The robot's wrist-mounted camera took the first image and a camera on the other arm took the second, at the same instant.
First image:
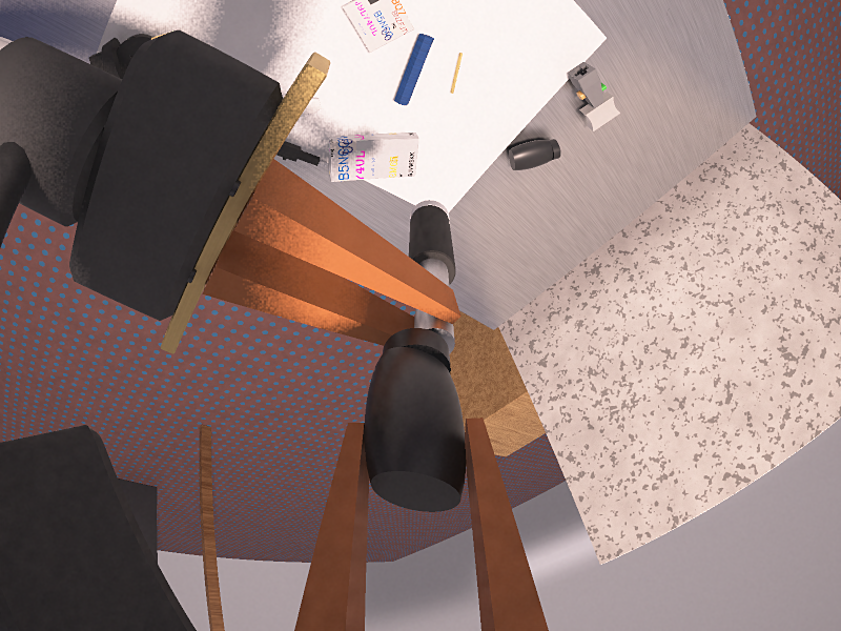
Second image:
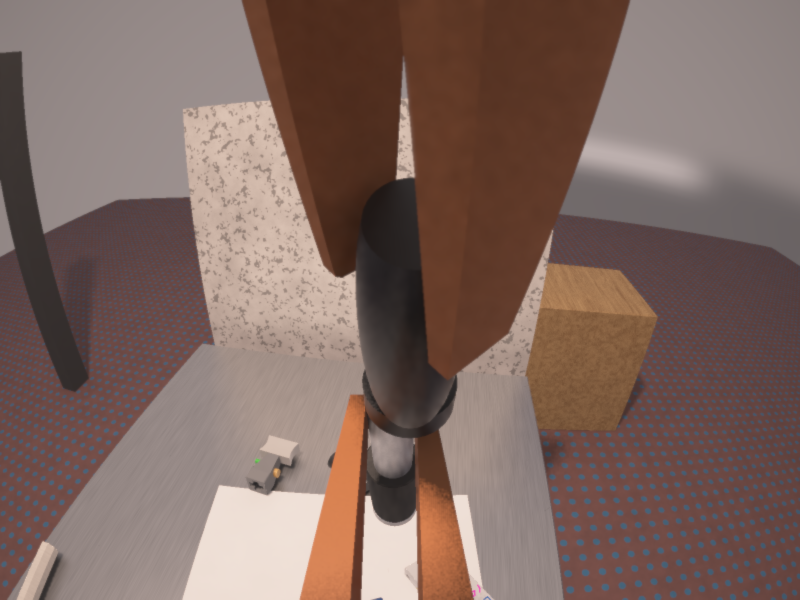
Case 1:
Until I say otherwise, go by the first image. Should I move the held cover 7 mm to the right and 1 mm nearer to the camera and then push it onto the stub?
Yes. It's already straight, so go ahead.
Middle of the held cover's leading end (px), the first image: [415, 353]
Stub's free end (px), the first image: [434, 344]
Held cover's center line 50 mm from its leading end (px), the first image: [416, 475]
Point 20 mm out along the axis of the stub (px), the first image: [436, 384]
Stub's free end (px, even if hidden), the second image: [390, 391]
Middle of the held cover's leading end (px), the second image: [409, 398]
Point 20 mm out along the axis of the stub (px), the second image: [388, 346]
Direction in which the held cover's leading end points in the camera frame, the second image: [0.00, 0.70, 0.71]
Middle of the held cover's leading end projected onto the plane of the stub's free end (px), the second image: [409, 405]
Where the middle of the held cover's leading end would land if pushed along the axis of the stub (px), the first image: [416, 347]
